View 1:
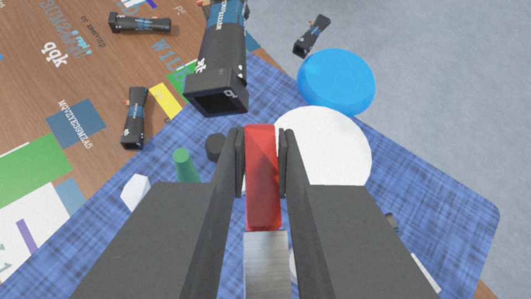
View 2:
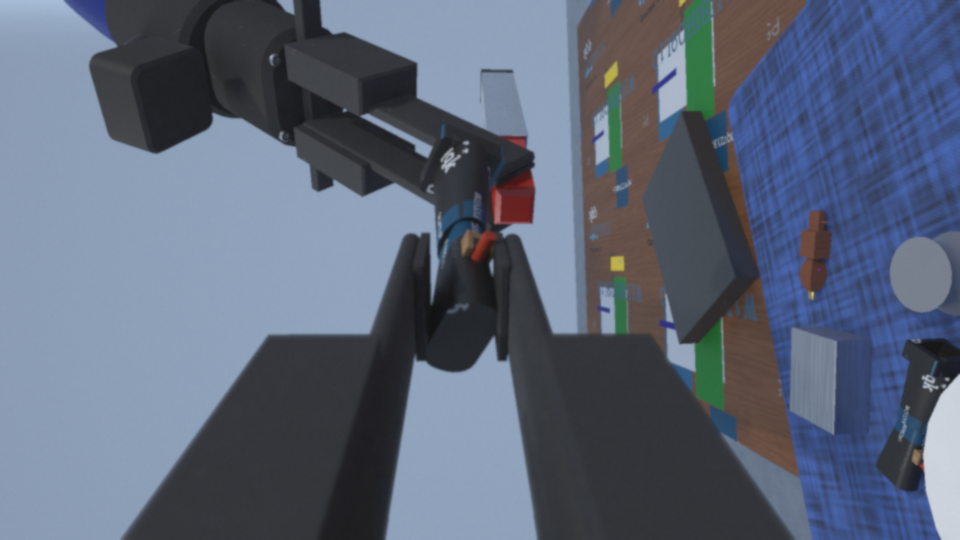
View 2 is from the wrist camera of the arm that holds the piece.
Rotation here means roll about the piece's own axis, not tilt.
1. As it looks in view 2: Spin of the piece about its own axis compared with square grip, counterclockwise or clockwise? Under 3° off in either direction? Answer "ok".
clockwise
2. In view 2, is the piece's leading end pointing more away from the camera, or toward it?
away
